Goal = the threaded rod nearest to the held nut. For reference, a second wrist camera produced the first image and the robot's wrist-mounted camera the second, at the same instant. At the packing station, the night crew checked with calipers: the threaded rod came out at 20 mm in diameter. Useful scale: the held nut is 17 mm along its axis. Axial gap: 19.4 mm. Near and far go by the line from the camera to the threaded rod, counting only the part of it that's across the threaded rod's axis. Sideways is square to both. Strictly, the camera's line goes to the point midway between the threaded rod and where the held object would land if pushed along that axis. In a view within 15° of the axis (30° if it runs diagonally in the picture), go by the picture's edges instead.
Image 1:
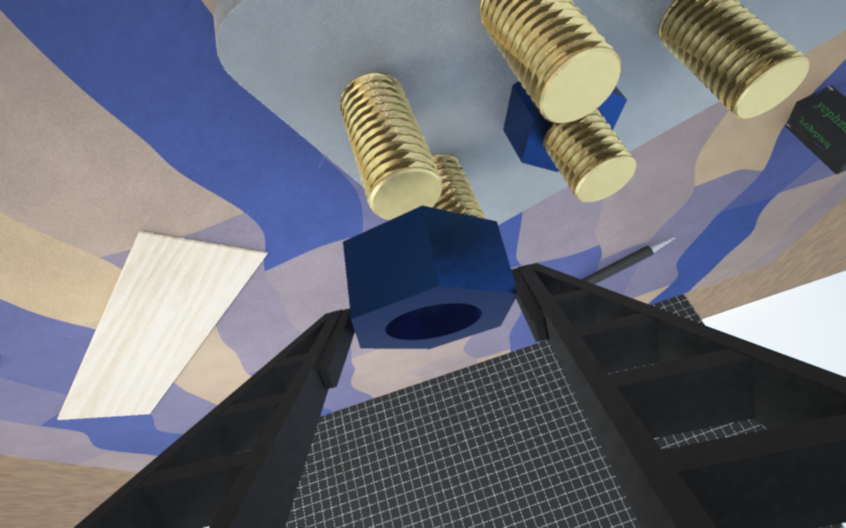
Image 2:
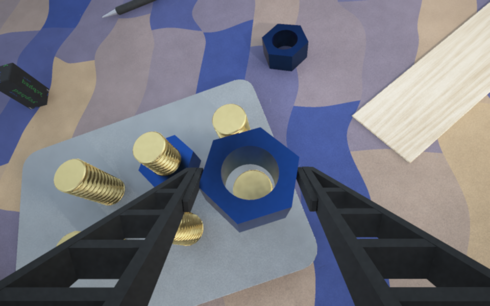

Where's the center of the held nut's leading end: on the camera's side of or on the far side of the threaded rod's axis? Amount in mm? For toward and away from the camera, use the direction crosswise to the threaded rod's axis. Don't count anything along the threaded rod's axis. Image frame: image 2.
Camera's side, 4.8 mm

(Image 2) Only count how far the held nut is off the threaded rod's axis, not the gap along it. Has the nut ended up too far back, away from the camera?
No
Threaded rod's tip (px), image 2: (252, 188)
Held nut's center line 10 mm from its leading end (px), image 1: (427, 292)
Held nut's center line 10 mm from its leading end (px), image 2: (249, 178)
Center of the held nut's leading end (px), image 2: (250, 187)
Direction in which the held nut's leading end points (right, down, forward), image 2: [0.02, 0.44, 0.90]
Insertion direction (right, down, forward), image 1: [-0.29, -0.81, 0.50]
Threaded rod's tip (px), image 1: (407, 197)
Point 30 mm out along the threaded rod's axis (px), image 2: (242, 167)
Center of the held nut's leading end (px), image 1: (419, 251)
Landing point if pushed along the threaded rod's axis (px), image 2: (255, 197)

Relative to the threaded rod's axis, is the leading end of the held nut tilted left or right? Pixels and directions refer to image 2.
Left
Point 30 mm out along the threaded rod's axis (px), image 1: (444, 298)
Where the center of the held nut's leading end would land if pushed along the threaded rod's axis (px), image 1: (397, 188)
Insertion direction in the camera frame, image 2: [0.15, 0.38, 0.91]

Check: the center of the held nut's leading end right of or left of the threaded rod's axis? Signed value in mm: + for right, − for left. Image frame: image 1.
-1.6

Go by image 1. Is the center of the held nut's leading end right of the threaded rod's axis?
No

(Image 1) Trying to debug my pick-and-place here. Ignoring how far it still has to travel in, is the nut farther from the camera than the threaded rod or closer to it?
Closer

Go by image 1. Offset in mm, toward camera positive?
4.6 mm
